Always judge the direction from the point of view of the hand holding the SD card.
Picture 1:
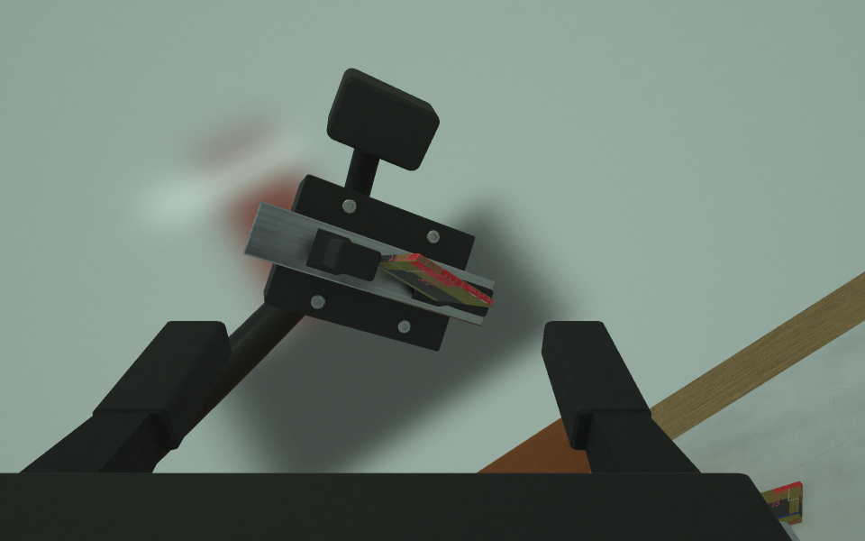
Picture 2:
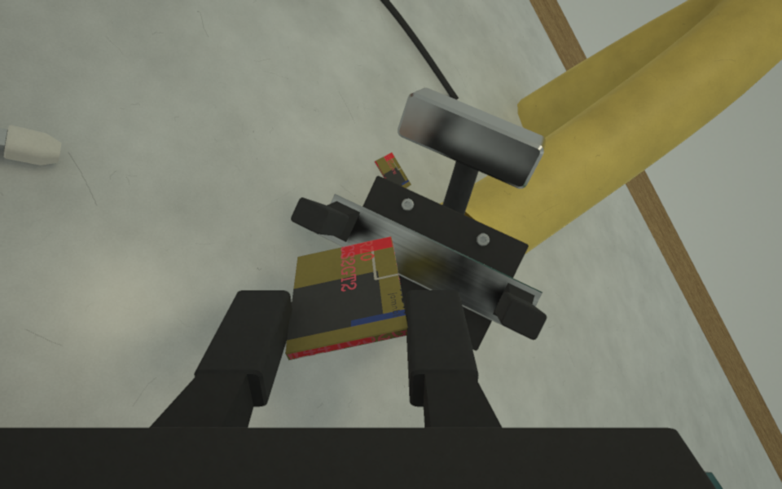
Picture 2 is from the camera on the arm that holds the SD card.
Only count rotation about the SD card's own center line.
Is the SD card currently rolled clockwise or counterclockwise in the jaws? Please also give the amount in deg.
Counterclockwise, 11 degrees
